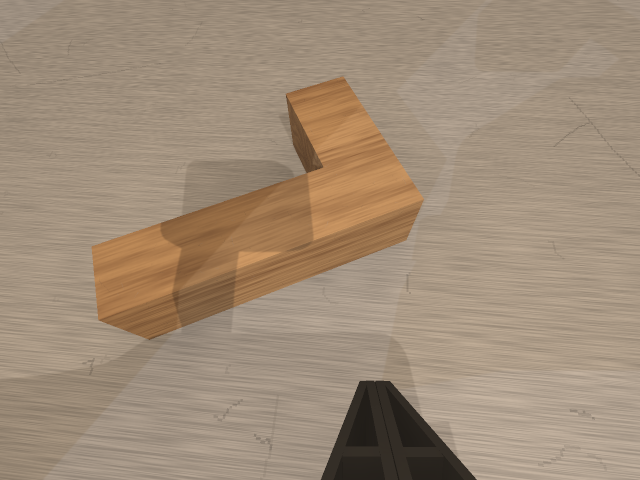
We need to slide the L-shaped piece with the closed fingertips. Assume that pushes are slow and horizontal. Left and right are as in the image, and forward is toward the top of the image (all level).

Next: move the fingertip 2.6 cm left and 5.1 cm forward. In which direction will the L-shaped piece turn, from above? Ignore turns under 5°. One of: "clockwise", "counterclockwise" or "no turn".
clockwise

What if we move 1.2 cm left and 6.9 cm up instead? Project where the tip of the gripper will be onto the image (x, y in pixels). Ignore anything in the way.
(294, 423)

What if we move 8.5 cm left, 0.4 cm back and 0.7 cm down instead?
(46, 429)

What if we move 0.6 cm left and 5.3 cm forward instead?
(341, 222)
